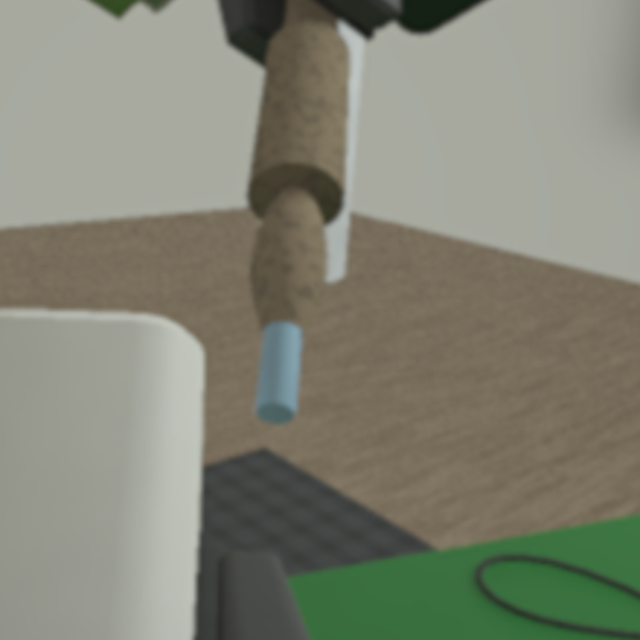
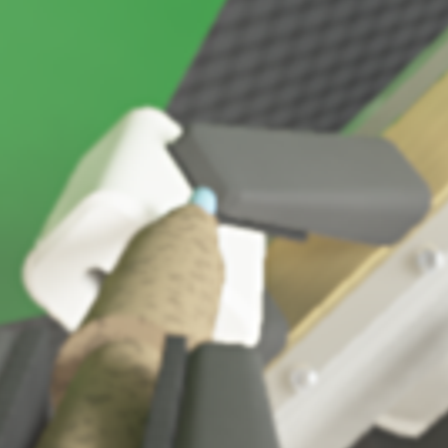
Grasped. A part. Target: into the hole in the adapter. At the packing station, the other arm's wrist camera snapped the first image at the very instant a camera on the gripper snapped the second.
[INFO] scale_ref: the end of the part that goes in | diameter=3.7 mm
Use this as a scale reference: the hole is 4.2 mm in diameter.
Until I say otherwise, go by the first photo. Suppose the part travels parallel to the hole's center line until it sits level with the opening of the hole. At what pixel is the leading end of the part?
[275, 418]

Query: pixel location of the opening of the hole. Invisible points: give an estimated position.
[82, 421]

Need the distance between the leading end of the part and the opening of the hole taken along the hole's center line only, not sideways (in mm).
0.4

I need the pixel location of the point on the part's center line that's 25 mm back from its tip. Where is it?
[293, 215]

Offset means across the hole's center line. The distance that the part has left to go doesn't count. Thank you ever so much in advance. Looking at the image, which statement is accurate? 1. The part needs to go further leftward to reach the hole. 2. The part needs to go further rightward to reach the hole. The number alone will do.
1

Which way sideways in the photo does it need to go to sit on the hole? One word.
left

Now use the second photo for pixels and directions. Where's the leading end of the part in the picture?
[200, 202]

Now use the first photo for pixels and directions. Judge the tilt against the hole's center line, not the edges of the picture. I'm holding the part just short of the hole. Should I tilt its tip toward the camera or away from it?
Away from the camera.

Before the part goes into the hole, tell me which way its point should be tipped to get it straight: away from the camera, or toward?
Away

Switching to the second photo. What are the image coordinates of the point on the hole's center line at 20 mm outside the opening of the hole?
[63, 369]

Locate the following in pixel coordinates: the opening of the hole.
[96, 280]

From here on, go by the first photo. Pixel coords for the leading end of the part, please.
[275, 414]

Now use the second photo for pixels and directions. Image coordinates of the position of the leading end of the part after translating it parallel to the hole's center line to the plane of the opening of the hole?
[200, 201]

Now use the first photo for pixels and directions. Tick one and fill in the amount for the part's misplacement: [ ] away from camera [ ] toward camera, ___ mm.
Toward camera, 2.8 mm

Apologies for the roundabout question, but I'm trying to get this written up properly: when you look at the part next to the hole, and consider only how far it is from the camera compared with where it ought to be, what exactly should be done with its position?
Move it farther from the camera

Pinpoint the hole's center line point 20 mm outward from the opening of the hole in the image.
[105, 242]

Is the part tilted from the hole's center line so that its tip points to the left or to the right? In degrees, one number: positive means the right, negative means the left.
-6

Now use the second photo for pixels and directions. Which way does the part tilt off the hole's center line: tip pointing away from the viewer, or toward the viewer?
away

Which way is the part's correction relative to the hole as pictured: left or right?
Left
